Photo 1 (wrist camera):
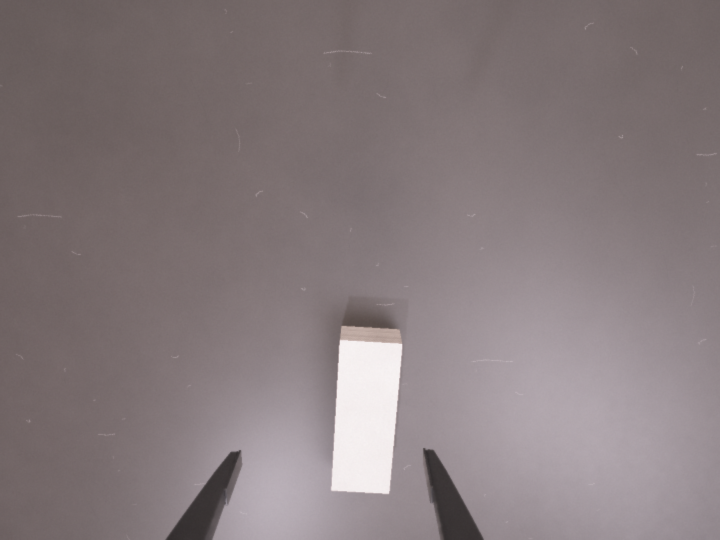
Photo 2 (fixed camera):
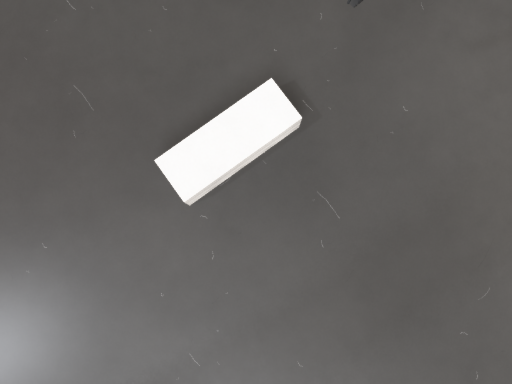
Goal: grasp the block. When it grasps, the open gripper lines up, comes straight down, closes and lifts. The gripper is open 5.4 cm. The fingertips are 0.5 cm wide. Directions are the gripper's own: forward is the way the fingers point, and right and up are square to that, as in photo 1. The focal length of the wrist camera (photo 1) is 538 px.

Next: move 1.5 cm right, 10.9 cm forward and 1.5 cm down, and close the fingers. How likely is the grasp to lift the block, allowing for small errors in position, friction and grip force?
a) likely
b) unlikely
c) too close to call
c
